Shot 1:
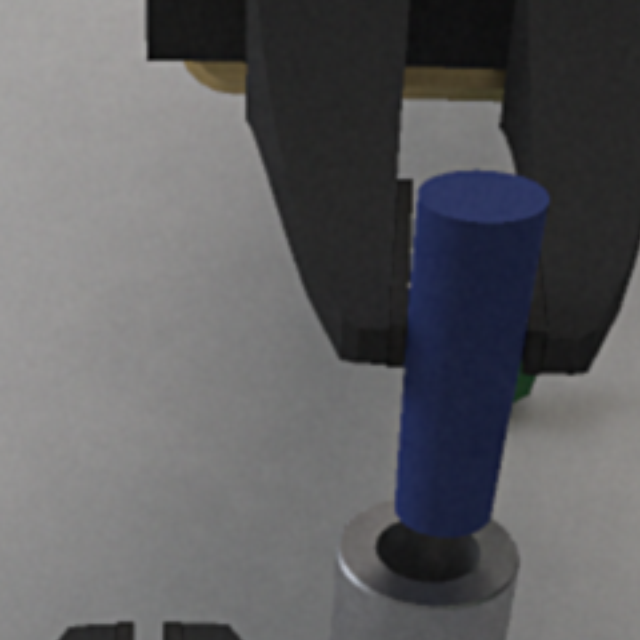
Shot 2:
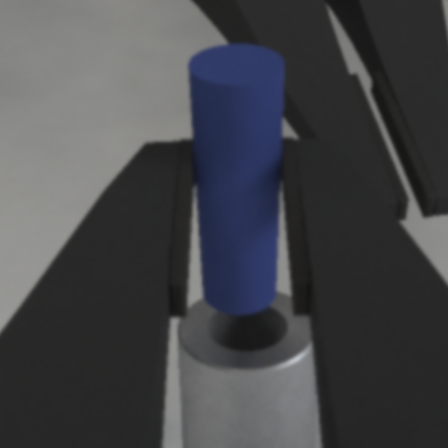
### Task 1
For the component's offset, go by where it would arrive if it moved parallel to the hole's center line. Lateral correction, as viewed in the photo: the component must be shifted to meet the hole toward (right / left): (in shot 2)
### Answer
Right
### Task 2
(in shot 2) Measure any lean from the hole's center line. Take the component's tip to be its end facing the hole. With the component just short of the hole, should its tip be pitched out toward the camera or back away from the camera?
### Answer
Out toward the camera
